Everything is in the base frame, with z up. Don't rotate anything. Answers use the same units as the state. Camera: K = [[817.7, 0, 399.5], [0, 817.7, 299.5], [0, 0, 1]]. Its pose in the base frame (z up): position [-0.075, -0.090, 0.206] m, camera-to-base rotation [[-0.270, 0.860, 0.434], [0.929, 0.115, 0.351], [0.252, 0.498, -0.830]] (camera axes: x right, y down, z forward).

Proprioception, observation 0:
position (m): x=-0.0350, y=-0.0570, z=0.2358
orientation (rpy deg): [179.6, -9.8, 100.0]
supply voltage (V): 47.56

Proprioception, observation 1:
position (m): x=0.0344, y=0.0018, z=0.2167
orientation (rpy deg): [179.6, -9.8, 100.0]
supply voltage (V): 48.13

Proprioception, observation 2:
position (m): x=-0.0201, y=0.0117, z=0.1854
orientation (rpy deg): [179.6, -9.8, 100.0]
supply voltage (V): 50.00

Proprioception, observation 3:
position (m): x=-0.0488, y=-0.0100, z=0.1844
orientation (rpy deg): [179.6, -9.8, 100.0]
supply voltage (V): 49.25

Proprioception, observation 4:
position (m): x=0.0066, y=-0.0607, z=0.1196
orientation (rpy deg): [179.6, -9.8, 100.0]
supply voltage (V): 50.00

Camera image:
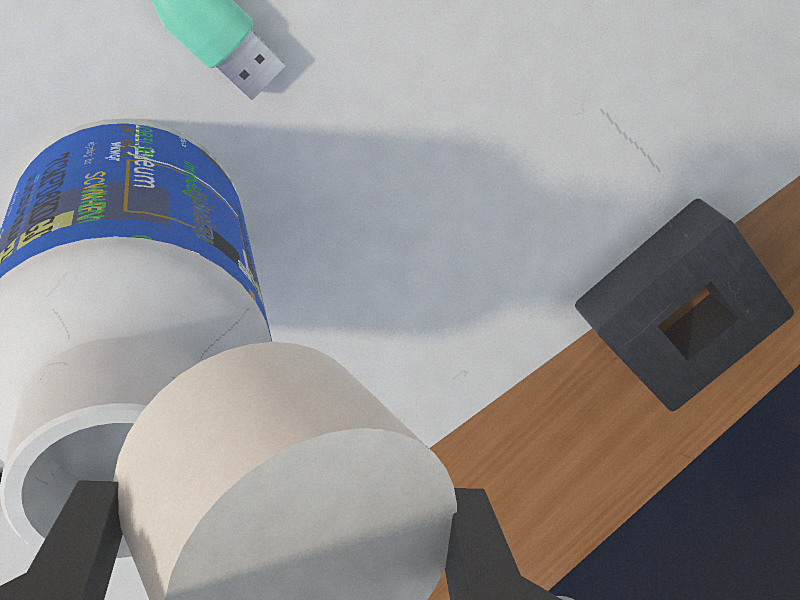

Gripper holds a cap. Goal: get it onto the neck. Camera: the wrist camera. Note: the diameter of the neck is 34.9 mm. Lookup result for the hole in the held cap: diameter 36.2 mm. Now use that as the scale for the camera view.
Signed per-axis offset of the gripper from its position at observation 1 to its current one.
x=-0.0278, y=-0.0625, z=-0.0971
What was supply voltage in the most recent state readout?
50.00 V
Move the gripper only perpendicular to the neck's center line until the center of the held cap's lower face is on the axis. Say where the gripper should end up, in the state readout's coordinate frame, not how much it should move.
x=0.0197, y=-0.0787, z=0.1196
